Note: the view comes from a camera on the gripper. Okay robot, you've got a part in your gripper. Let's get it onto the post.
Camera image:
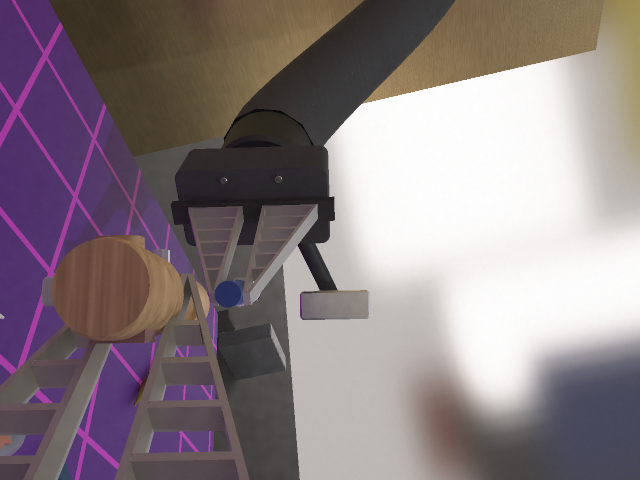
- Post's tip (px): (227, 294)
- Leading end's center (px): (181, 305)
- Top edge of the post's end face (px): (227, 280)
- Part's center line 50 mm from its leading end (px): (135, 294)
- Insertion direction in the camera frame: [0.04, 0.06, 1.00]

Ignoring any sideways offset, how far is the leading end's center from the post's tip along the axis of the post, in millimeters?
Unclear from nearly end-on: about 63 to 91 mm. A side view would settle it.
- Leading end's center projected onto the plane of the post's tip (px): (221, 297)

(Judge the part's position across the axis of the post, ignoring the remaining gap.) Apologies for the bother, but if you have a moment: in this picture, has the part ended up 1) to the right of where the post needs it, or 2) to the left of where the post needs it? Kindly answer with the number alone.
2

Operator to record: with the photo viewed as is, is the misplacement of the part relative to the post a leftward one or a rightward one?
Leftward

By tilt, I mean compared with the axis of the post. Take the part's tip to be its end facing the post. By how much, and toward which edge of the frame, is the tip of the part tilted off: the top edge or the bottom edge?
7° toward the bottom edge

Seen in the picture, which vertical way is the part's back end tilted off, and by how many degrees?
Up, 7°

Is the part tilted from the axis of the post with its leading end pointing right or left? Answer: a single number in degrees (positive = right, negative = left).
-2

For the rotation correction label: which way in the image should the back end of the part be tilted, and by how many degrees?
Left, 2°

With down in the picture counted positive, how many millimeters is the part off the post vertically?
1.4 mm

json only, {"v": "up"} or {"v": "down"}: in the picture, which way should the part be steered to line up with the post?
{"v": "up"}
